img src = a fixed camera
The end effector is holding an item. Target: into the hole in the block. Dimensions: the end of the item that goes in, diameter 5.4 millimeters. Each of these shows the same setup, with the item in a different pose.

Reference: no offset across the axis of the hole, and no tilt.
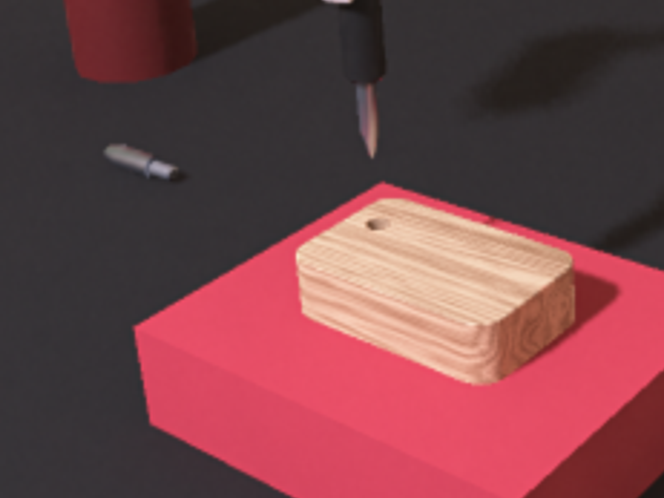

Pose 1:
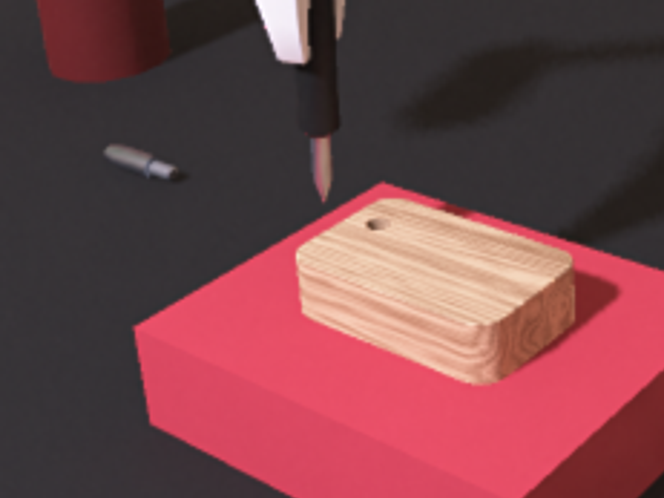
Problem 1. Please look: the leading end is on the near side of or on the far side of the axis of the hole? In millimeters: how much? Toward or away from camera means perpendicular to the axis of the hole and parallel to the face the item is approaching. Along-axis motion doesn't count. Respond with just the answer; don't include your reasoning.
Far side, 8.5 mm

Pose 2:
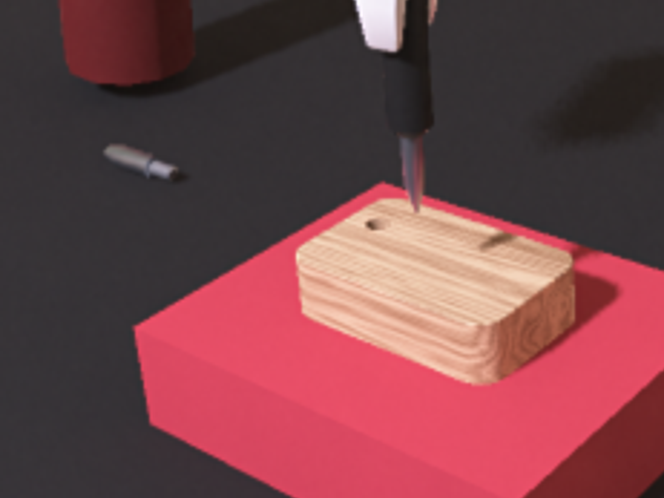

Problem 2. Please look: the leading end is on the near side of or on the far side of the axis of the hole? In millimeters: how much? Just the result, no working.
Near side, 31.7 mm
